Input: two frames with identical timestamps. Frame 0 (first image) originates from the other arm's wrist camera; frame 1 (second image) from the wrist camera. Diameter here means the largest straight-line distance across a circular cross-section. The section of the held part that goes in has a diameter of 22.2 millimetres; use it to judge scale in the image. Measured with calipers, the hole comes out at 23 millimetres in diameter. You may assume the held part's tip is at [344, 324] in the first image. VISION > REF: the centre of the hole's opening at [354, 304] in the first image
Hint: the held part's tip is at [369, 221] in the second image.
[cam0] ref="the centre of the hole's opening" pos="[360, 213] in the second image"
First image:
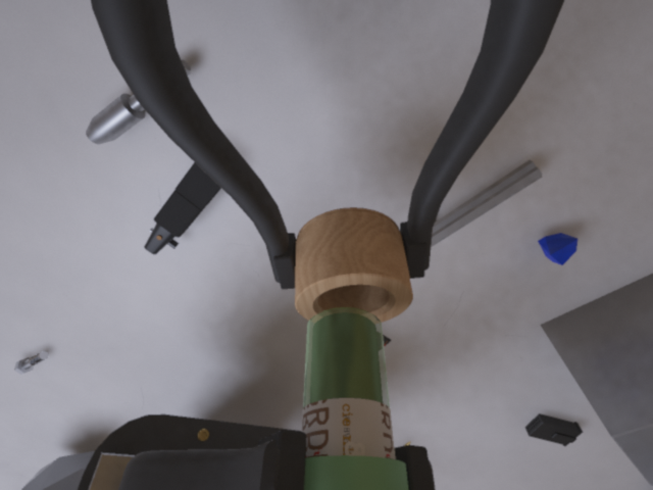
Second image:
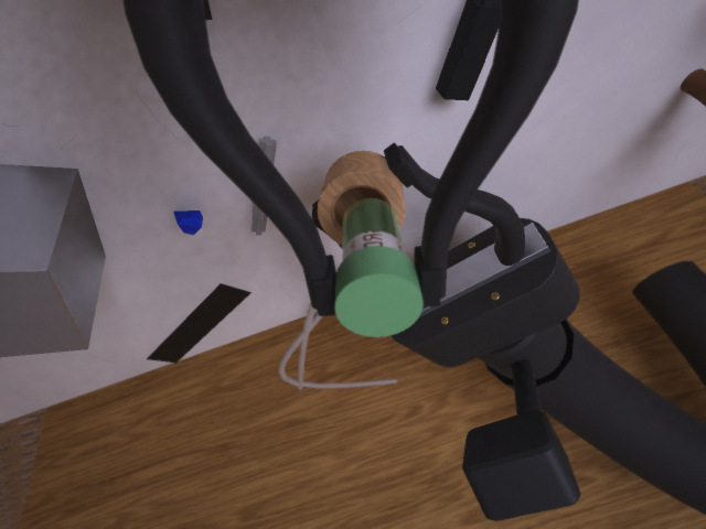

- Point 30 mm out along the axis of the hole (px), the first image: [363, 407]
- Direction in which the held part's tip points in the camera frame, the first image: [0.01, -0.76, 0.64]
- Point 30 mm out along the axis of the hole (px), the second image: [357, 253]
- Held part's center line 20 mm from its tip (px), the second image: [372, 250]
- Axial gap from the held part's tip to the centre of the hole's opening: 0.0071 m
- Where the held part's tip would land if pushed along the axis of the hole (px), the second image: [370, 212]
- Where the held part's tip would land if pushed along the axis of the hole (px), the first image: [342, 302]
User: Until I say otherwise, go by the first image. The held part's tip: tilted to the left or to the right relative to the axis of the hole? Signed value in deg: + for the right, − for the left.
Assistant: +2
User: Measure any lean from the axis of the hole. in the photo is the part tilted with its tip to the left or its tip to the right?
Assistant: right
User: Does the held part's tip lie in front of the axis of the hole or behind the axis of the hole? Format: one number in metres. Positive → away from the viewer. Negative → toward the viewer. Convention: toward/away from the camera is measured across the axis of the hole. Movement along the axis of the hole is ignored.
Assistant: -0.0021
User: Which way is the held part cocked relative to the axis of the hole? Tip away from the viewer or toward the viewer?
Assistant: Away
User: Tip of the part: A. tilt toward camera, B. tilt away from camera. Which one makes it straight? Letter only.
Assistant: A
